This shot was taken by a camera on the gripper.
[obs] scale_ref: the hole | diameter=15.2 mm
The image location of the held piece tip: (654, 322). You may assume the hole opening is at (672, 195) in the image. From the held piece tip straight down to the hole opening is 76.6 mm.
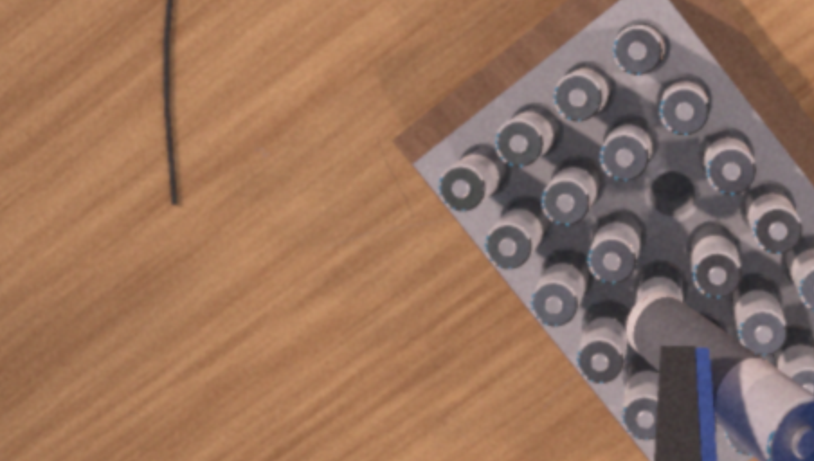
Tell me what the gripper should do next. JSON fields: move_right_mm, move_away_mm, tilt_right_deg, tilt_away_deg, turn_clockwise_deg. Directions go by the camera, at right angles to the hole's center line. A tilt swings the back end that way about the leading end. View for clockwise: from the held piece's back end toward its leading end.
{"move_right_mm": 2.2, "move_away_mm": -10.3, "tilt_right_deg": -31, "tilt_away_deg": 1, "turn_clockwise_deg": 0}
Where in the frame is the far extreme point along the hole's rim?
(670, 217)
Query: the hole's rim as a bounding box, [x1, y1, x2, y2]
[649, 172, 695, 217]
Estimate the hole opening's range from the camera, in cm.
24.2 cm
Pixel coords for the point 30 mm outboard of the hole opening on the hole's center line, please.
(670, 220)
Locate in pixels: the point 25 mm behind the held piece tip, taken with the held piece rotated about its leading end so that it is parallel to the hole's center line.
(649, 377)
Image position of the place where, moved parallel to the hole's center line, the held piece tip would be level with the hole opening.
(663, 225)
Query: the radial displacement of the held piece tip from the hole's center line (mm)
10.6
